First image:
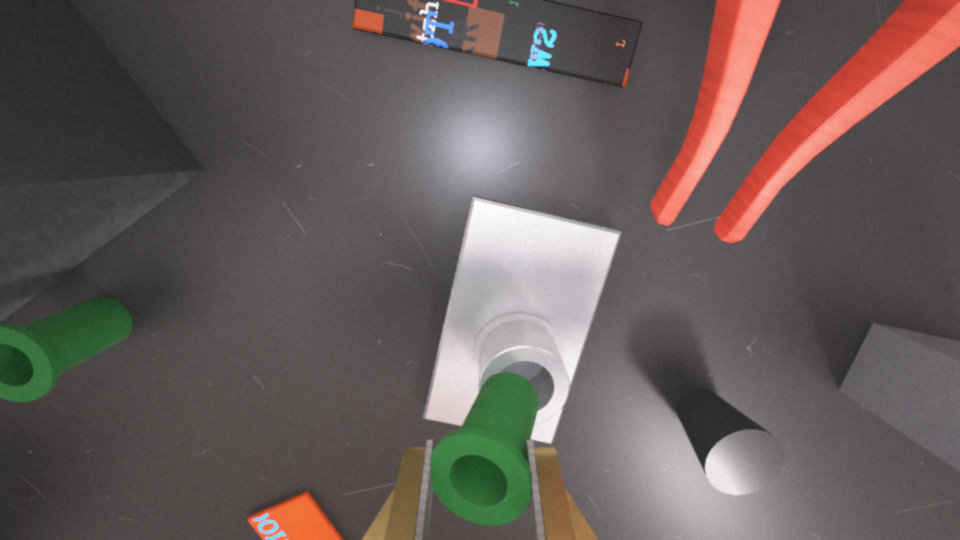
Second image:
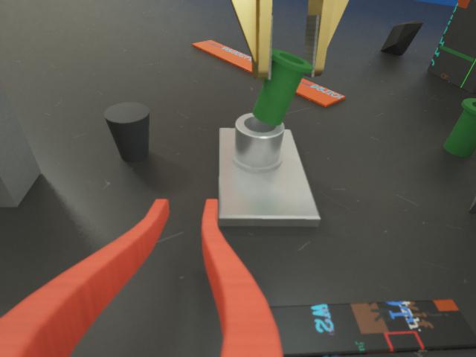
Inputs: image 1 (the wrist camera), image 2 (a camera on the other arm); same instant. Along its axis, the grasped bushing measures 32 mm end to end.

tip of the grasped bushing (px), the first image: (509, 399)
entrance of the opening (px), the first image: (524, 388)
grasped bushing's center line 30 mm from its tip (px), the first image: (480, 475)
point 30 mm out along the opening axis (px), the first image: (538, 463)
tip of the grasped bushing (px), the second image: (267, 117)
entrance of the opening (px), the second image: (260, 124)
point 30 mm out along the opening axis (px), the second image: (266, 67)
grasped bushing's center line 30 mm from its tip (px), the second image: (290, 62)
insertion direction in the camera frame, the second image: [-0.05, 0.77, 0.63]
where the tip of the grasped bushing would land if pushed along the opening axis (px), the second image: (266, 121)
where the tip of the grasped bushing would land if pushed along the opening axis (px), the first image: (508, 394)

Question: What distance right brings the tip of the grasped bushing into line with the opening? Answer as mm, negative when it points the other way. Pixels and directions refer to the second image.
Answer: -3.2

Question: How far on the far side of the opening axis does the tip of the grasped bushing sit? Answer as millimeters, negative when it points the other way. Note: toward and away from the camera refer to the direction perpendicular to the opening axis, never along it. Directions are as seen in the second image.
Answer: 3.5

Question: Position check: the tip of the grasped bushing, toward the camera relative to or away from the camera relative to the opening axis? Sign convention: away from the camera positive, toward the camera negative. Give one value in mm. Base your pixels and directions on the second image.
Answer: 3.5

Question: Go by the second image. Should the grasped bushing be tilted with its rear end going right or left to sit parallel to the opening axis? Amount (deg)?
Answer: left, 15°

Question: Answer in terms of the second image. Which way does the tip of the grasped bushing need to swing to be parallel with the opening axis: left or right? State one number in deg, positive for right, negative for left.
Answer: 15

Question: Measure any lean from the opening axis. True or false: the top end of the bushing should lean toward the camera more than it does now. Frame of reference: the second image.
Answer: True

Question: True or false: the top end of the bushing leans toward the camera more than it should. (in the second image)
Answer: False
